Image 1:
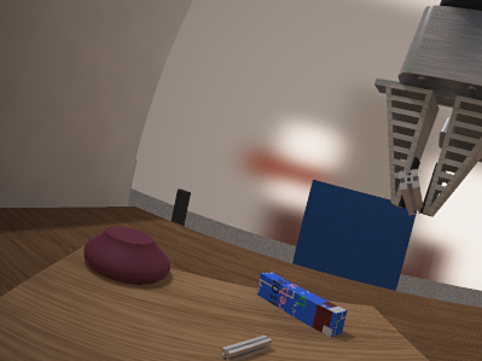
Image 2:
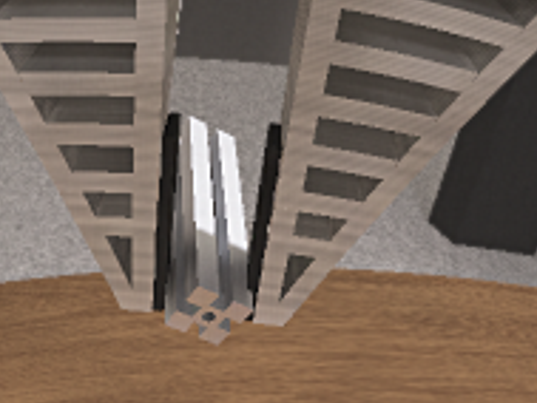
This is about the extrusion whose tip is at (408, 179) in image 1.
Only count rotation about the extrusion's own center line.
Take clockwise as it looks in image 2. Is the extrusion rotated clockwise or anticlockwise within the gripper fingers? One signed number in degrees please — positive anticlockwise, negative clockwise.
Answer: -28
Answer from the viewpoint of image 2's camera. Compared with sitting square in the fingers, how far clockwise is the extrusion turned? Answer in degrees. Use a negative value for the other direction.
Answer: 28
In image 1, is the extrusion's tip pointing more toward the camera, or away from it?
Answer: toward
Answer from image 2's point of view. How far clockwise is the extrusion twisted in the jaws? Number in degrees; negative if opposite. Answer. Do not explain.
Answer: 28
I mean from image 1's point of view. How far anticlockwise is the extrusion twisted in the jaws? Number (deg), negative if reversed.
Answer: 28
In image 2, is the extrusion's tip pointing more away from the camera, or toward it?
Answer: away
